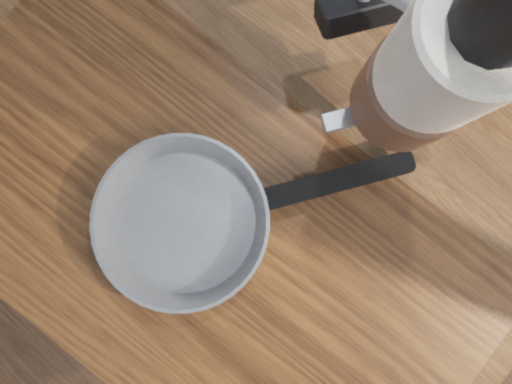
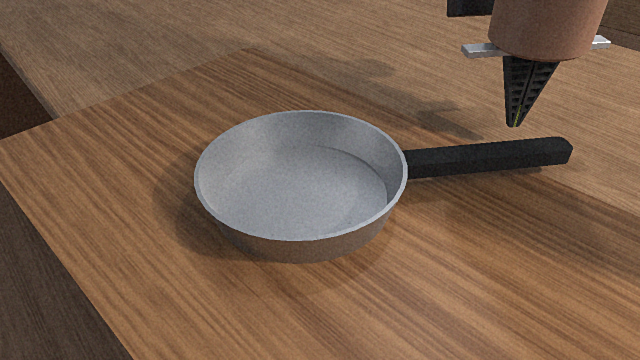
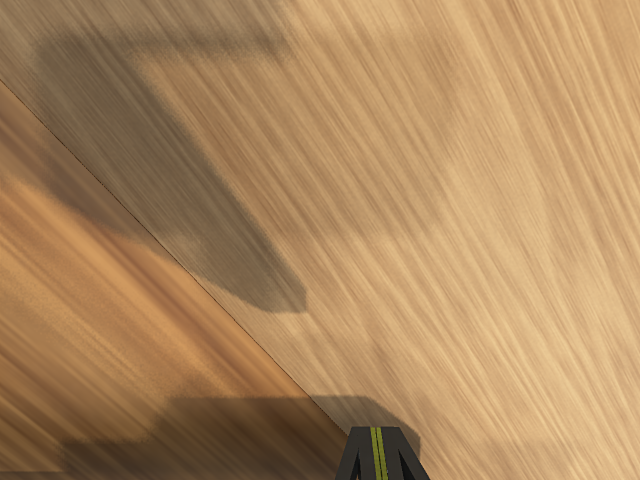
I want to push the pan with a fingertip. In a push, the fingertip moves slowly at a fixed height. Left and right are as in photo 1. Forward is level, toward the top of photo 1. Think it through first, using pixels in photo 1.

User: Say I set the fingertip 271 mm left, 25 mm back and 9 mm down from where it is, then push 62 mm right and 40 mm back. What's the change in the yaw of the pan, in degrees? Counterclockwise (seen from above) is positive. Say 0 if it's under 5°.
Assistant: Center of mass: (195, 219)
Path: (96, 153) to (158, 193)
Looking along the push, its line passes 1 mm left of the center of mass.
That leaves almost no lever to turn it.
Answer: 0
